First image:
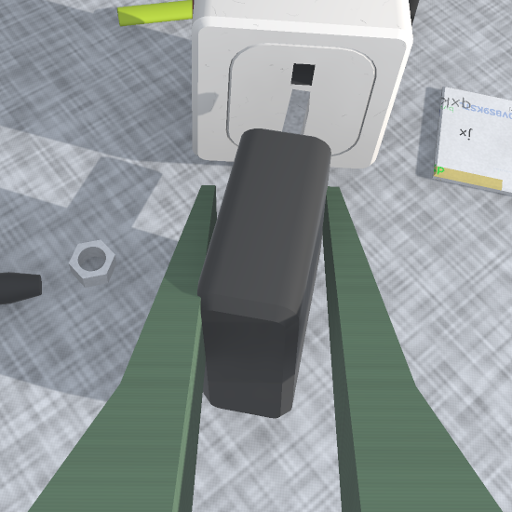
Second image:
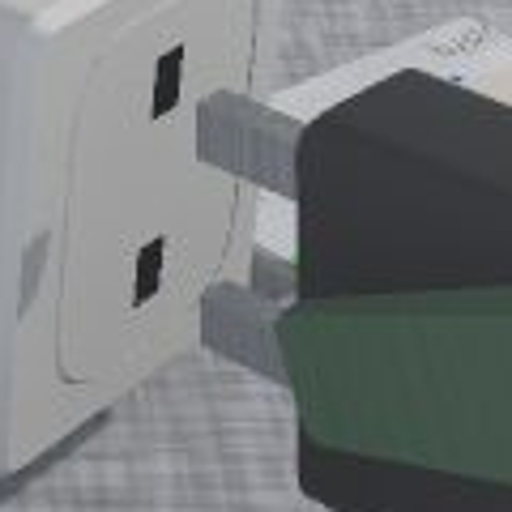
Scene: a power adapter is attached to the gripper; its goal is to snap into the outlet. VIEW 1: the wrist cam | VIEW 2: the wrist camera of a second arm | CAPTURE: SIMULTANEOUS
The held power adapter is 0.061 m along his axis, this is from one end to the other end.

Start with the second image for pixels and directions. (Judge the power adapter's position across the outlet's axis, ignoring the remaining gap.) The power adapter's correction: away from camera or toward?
Toward the camera.
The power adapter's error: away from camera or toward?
Away from the camera.
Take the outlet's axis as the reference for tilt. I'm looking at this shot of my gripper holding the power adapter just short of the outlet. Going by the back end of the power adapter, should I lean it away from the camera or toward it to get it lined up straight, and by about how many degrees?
Away from the camera, 11.4°
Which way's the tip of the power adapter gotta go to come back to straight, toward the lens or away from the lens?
Toward
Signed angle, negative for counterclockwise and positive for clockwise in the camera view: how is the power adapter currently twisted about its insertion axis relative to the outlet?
-4.0°
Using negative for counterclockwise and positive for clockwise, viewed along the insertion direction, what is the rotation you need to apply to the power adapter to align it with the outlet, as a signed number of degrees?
+4.0°
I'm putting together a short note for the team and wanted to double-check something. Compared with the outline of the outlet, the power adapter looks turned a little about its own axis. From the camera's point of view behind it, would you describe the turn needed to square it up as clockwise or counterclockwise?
Clockwise
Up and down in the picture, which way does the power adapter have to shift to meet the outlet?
Up
